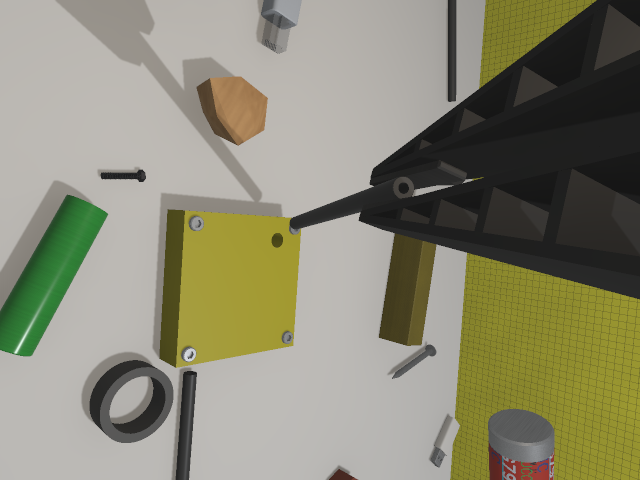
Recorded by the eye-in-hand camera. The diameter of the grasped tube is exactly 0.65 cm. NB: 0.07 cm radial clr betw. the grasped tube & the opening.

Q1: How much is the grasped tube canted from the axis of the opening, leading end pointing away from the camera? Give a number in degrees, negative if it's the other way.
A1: 29
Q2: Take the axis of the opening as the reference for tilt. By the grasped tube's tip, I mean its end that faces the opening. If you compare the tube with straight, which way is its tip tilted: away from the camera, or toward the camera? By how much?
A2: Away from the camera, 29 degrees
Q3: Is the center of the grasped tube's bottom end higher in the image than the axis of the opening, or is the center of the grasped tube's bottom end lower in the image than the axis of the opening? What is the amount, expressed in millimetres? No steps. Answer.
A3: 9.7 mm higher
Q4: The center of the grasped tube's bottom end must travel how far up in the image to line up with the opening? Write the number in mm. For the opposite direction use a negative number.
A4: -9.7
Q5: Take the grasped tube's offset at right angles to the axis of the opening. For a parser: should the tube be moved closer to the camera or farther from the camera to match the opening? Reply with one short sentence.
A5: It should be moved closer to the camera.
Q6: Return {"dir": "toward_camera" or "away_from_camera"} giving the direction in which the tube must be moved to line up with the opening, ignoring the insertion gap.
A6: {"dir": "toward_camera"}
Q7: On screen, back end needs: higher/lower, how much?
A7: Lower, 5°
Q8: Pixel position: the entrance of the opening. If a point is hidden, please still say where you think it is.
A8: [277, 240]
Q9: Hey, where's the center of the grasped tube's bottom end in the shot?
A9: [295, 223]
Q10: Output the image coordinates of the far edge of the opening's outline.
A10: [283, 240]
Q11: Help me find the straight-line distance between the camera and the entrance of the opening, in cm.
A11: 24.7 cm
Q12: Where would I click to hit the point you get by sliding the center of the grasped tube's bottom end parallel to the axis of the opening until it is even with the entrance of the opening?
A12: [280, 221]
